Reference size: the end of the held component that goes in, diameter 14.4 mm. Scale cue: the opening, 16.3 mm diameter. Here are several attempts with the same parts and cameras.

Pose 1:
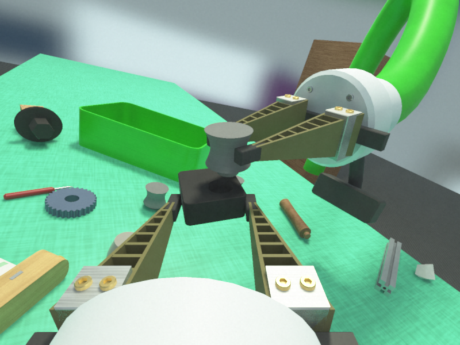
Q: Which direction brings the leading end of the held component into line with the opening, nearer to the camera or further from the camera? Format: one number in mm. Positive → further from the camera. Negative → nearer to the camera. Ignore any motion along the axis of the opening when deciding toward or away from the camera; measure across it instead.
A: -3.2

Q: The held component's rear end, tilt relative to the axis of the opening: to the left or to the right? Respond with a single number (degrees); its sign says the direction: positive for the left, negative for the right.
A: 0

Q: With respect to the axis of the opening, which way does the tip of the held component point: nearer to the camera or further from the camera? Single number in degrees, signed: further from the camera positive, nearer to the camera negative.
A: 0

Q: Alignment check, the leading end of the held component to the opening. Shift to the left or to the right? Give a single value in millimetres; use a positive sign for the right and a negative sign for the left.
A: -4.5
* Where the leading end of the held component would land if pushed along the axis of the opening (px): (227,183)
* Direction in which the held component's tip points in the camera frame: [-0.03, 0.87, 0.49]

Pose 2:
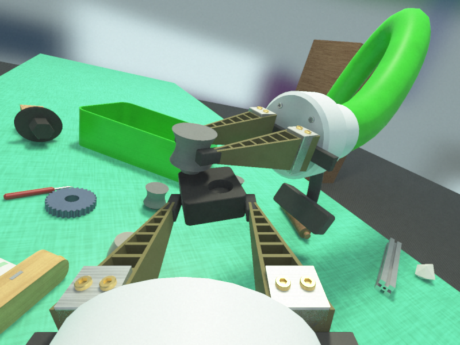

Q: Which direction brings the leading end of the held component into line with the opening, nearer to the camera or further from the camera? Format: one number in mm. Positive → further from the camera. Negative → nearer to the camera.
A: -16.5

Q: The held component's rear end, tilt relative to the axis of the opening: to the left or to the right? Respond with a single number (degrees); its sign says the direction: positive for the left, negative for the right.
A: -10

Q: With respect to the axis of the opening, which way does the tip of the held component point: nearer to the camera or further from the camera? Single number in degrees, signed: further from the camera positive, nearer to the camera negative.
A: 1

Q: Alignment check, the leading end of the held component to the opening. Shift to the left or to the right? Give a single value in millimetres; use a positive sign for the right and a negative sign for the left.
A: 19.4
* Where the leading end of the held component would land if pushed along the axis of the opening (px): (190,174)
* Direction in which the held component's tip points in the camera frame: [-0.20, 0.85, 0.48]

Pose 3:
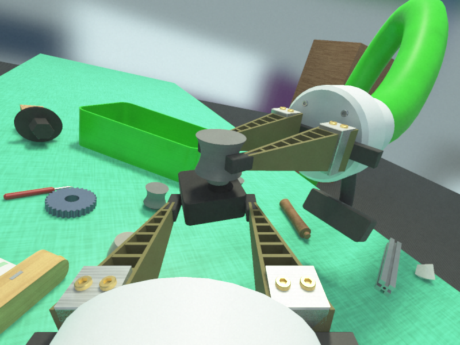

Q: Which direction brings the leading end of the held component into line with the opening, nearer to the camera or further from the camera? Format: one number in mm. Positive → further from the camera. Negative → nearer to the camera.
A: 4.1

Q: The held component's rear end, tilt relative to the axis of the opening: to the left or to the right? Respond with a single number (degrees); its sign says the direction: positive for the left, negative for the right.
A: -4

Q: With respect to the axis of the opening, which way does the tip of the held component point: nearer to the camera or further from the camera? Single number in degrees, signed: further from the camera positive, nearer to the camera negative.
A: -3

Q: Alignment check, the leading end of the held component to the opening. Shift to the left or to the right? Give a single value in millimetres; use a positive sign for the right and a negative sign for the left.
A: 1.6
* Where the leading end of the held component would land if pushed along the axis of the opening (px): (217,189)
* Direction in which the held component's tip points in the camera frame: [-0.09, 0.89, 0.44]

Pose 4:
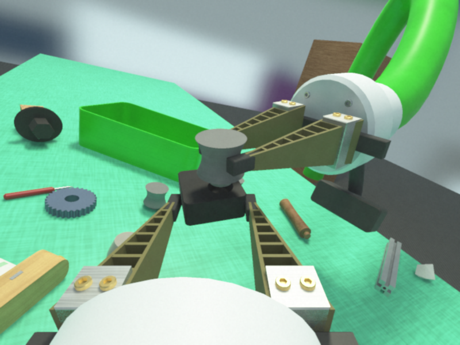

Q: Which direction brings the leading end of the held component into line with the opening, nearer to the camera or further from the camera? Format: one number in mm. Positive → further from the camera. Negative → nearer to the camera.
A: 5.4

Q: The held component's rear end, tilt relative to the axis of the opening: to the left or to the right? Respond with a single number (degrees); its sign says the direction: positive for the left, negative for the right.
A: 0

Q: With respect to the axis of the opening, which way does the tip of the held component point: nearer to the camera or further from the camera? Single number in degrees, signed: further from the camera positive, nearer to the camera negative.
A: 1

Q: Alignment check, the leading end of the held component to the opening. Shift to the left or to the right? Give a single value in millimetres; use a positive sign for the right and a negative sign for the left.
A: -0.1
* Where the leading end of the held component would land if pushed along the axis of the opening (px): (220,190)
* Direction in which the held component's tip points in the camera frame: [-0.03, 0.86, 0.50]

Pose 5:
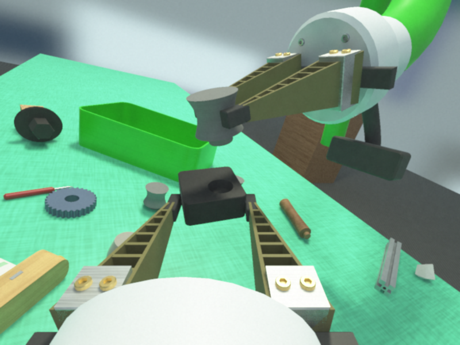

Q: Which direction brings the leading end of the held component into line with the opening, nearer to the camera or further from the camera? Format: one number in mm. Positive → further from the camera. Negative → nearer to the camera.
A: -3.1

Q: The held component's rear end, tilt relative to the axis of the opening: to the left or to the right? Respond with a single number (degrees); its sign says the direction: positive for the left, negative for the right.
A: 11

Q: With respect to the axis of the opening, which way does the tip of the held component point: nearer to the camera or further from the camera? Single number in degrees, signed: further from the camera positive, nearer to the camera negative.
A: 1

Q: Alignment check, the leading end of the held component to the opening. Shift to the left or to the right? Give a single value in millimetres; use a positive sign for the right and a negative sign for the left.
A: -0.2
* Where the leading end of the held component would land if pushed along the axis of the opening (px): (220,183)
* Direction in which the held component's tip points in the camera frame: [0.16, 0.85, 0.50]

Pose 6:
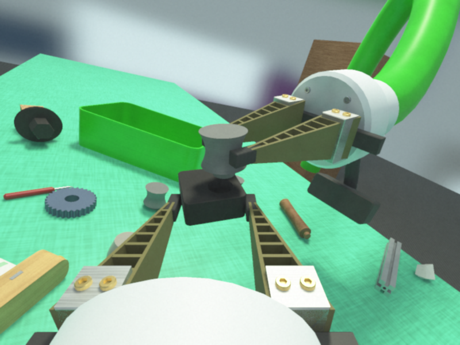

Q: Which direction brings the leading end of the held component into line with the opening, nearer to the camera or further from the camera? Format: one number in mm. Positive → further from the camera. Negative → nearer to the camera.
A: -1.5

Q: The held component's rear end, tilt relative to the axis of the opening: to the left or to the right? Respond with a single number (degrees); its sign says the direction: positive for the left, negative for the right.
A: 2

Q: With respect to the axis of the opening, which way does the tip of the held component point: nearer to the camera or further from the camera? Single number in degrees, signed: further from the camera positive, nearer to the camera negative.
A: -2

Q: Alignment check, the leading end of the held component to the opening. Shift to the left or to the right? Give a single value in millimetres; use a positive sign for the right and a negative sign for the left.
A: -2.1
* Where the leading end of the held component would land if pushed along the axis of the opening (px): (223,184)
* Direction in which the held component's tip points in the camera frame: [0.00, 0.89, 0.46]

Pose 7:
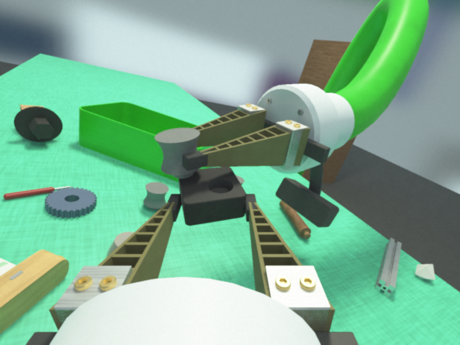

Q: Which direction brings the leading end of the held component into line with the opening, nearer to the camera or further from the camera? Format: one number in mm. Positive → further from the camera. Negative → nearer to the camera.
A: -16.7

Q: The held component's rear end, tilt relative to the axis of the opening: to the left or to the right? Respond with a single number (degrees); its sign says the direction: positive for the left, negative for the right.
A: 4

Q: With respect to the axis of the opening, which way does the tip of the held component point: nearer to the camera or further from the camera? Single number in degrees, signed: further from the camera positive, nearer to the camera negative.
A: -1

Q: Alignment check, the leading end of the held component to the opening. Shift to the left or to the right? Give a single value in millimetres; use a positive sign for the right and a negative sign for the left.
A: 23.6
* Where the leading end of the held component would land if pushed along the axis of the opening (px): (183,174)
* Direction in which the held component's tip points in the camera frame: [0.05, 0.88, 0.47]

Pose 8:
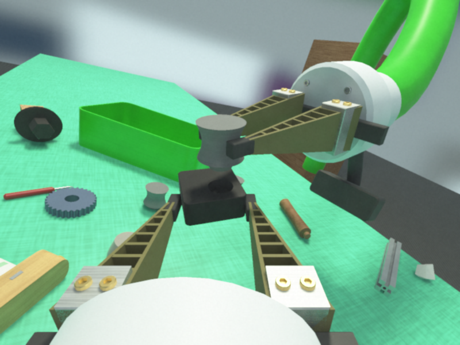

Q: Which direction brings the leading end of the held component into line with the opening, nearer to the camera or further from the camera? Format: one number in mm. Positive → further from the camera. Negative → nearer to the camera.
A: 0.0

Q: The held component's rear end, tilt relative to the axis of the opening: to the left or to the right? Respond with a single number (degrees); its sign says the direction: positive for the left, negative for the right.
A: 0

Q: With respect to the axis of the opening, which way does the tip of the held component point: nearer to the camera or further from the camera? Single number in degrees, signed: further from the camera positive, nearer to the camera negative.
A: 0

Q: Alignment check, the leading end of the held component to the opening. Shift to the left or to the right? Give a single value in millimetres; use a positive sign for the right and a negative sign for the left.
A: 0.0
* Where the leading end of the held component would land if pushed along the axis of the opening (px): (220,186)
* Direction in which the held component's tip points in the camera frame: [-0.03, 0.87, 0.49]
